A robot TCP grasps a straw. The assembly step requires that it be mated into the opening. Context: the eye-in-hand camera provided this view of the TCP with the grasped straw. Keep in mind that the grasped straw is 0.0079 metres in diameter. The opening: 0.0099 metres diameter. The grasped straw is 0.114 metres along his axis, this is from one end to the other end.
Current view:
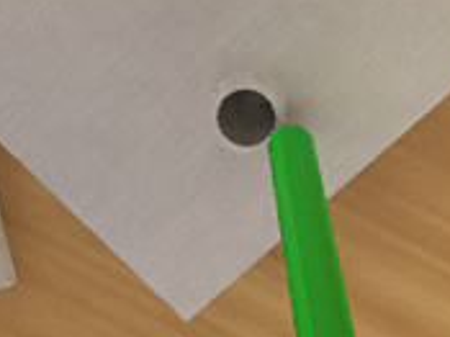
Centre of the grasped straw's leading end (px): x=290, y=145
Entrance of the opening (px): x=246, y=118
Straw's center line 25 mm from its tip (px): x=304, y=223
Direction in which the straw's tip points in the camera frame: [-0.13, -0.54, 0.83]
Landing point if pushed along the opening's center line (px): x=291, y=141

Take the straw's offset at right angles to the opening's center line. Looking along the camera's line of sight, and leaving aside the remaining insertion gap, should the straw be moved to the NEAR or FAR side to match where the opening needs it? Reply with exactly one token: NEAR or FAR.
NEAR

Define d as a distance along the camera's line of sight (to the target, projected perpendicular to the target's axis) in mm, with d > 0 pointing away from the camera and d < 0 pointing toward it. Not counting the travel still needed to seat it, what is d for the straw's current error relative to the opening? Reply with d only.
2

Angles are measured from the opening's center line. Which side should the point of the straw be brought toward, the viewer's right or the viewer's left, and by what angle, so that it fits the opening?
The viewer's right, 9°

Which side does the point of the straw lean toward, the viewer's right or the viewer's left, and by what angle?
The viewer's left, 9°

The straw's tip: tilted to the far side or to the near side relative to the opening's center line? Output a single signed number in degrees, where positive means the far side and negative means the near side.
-10

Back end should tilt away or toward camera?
toward

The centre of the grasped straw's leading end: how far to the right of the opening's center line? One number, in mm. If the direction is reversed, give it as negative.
8

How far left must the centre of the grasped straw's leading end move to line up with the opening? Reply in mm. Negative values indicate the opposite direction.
8
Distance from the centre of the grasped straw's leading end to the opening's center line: 9 mm
